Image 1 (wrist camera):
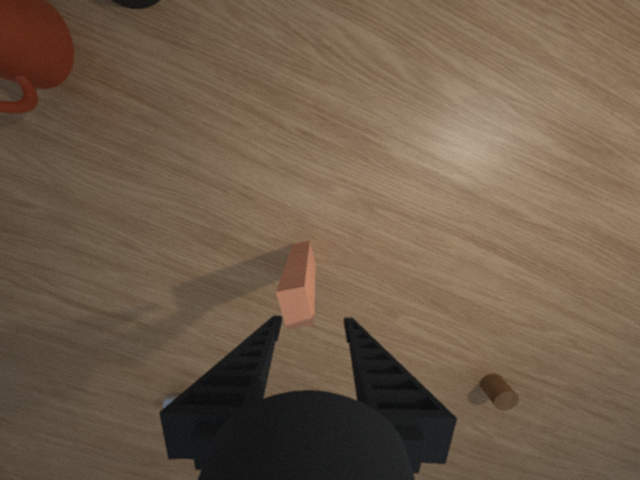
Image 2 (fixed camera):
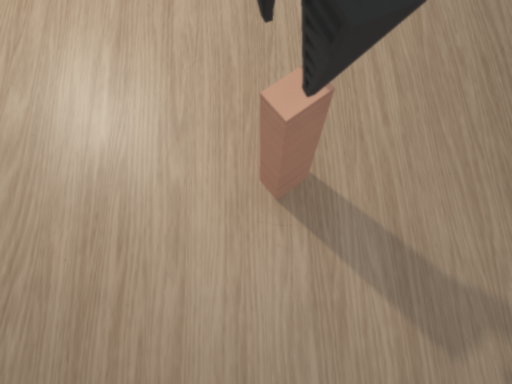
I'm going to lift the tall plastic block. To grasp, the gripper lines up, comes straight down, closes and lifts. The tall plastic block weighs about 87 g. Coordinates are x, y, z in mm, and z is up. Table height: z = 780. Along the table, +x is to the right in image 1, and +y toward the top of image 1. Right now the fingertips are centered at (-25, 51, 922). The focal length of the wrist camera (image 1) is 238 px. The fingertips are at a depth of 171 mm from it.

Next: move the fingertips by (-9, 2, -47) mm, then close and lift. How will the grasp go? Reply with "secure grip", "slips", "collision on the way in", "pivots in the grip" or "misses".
secure grip

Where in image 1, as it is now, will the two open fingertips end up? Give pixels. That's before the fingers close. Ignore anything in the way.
(279, 285) and (328, 287)

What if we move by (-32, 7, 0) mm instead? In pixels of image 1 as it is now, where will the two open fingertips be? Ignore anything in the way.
(236, 310) and (298, 311)

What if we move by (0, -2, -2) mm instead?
(282, 319) and (343, 321)

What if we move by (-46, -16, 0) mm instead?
(220, 337) and (280, 339)

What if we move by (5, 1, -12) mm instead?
(290, 308) and (348, 310)

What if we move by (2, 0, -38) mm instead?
(291, 292) and (341, 294)

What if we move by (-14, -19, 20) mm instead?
(258, 360) and (324, 362)

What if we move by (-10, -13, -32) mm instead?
(277, 309) and (328, 310)

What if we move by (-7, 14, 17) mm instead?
(267, 315) and (336, 316)
